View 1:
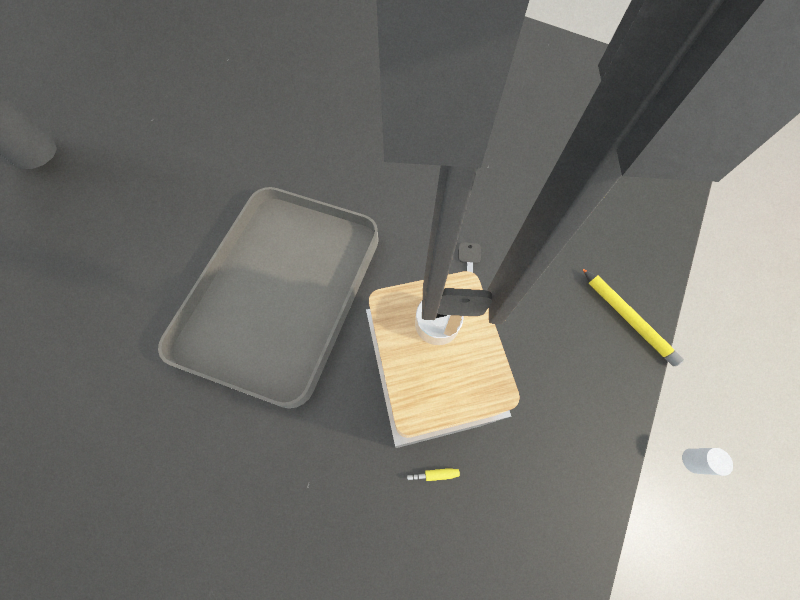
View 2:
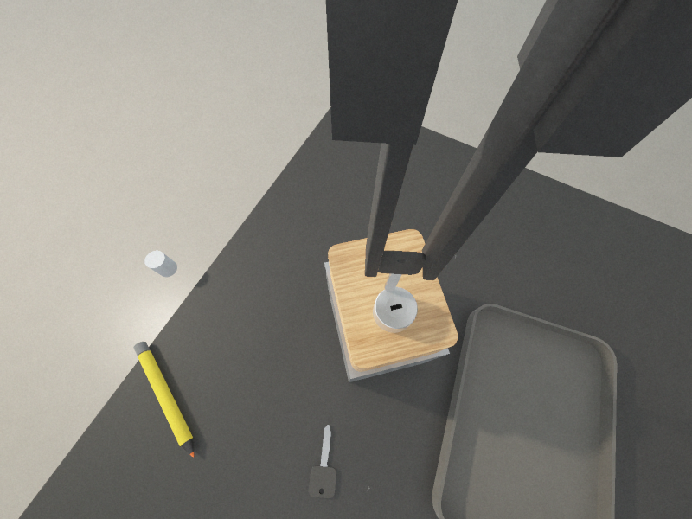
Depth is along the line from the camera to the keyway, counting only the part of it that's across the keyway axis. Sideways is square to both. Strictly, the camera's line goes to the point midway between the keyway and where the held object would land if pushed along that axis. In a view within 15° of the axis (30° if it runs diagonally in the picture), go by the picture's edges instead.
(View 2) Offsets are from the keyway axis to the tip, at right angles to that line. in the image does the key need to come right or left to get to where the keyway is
right
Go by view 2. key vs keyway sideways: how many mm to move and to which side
8.4 mm, right
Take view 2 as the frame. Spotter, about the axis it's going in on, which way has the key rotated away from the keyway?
Clockwise
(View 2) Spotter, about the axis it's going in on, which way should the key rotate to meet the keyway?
Counterclockwise
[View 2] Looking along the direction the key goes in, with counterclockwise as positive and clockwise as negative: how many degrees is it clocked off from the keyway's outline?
-17°
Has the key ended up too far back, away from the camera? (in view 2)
Yes
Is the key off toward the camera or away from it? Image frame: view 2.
away
